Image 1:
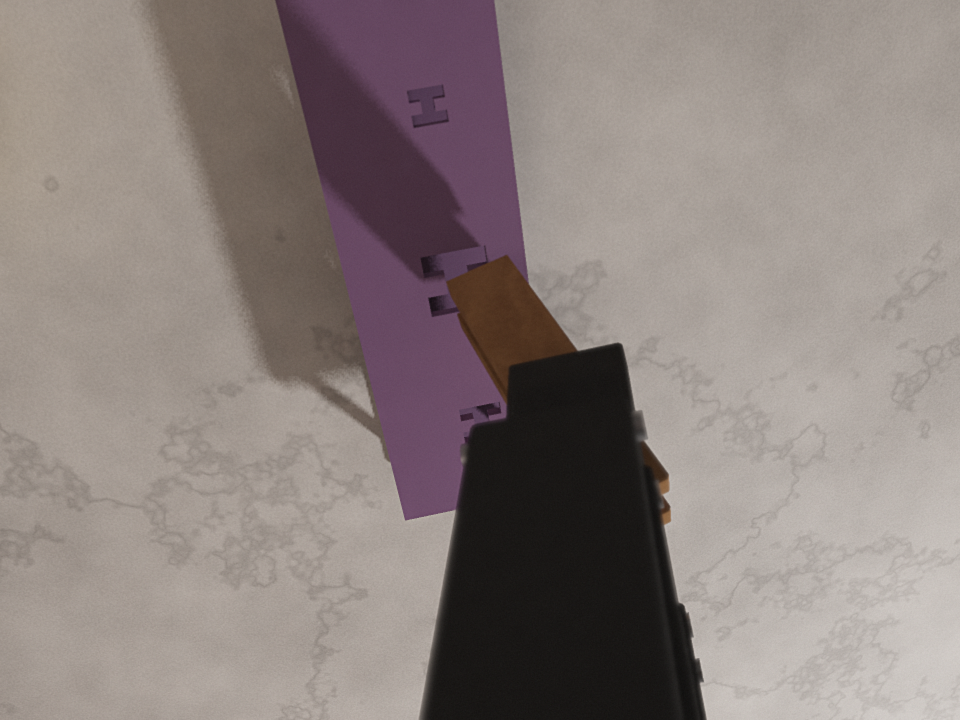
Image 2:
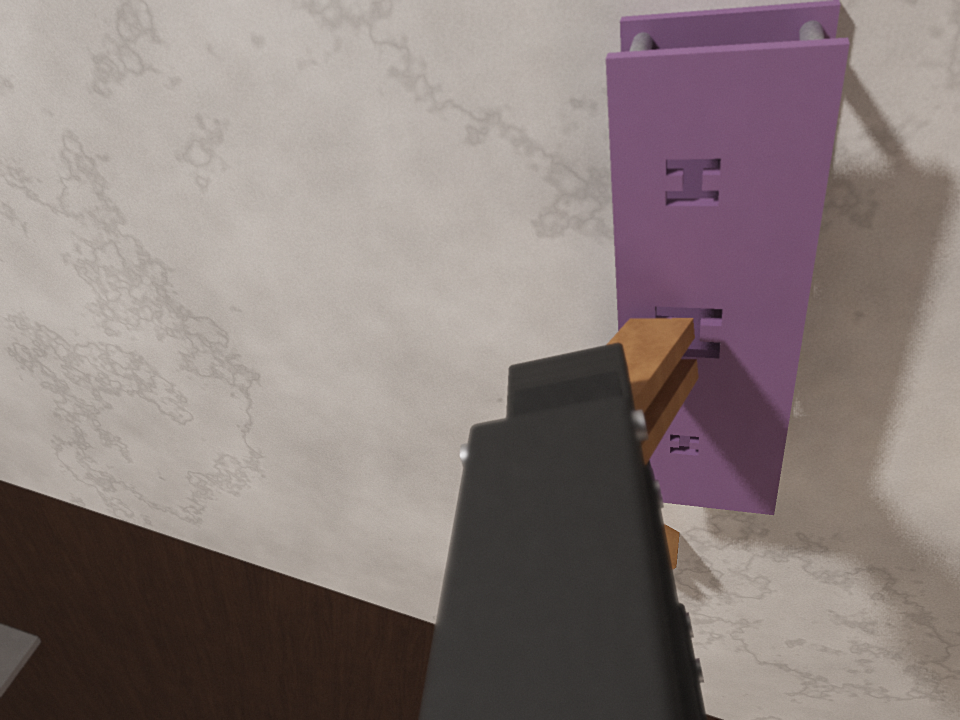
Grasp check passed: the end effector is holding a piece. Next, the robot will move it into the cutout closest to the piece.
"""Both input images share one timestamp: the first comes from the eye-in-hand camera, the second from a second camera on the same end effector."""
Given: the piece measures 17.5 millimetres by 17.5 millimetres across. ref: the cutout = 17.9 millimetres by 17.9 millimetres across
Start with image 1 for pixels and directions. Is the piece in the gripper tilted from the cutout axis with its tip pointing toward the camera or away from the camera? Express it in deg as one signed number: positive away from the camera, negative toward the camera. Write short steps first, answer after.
Tip at (482, 291)
20 mm back along its center line: (512, 336)
If it were straight, that would be at (494, 321)
The difference has a component of 22.3 px away from the camera
At about 3.61 px/mm, that's 22.3 / 3.61 = 6.2 mm
Its rear end leans asin(6.2 / 20) = 18° that way, so its tip points toward the camera
So: -18
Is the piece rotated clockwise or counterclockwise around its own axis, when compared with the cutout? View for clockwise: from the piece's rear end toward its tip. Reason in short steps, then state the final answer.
Across its tip, its midline runs from (455, 303) to (510, 278)
Matched to the cutout, that would run from (454, 300) to (511, 282)
So it's rolled about 9° counterclockwise
So: Counterclockwise
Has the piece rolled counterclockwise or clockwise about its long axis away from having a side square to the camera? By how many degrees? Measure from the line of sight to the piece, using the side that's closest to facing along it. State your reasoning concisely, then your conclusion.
Across its tip, its midline runs from (455, 303) to (510, 278)
Square to the camera, that would run from (457, 308) to (508, 274)
So it's rolled about 13° clockwise
So: Clockwise, 13°
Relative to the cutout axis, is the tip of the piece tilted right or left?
Left
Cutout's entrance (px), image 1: (458, 281)
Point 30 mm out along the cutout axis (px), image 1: (472, 327)
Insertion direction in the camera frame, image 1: [-0.14, -0.46, 0.88]
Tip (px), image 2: (664, 347)
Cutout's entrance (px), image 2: (687, 332)
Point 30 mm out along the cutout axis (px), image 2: (679, 407)
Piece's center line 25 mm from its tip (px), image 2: (636, 385)
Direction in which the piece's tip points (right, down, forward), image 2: [0.48, -0.40, 0.78]
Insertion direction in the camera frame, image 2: [0.26, -0.66, 0.70]
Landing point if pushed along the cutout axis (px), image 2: (667, 329)
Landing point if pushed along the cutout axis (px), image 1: (478, 280)
